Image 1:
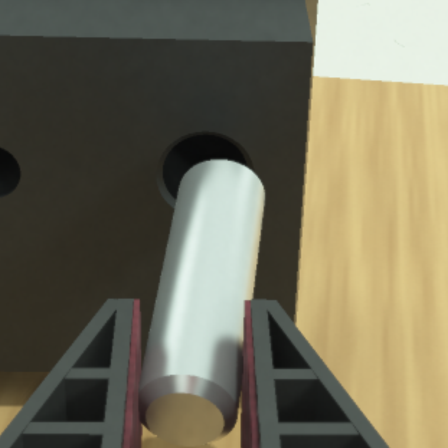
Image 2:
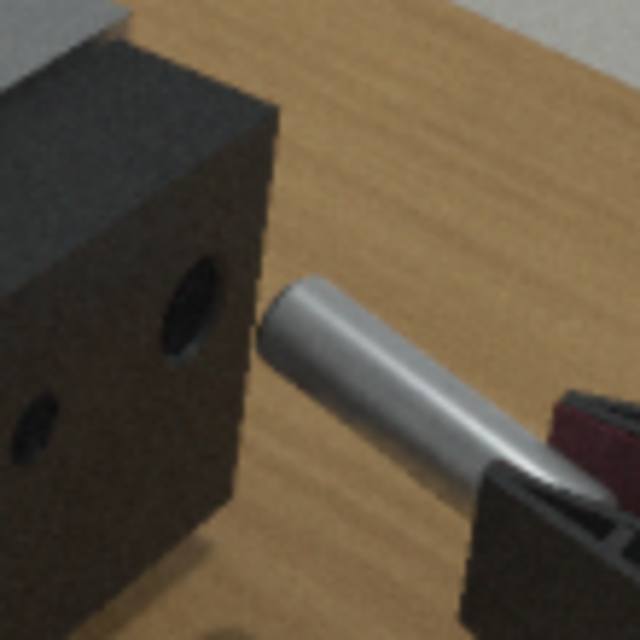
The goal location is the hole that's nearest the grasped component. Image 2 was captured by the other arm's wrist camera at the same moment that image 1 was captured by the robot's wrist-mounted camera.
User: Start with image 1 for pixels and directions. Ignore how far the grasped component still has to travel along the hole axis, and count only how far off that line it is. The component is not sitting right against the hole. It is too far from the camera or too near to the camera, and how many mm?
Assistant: Too near to the camera, by 3 mm.

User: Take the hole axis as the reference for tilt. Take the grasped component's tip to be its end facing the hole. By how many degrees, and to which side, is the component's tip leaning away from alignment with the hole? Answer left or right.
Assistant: 7 degrees, right

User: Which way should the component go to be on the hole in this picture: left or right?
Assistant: left

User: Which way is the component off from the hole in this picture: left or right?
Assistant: right

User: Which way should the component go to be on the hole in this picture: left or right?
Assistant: left

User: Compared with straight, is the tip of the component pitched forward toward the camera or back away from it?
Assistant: The tip is pitched forward toward the camera.

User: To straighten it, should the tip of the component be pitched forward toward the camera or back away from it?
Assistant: The tip should be pitched back away from the camera.

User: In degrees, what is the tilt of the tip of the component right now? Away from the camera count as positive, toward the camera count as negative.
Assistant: -9°
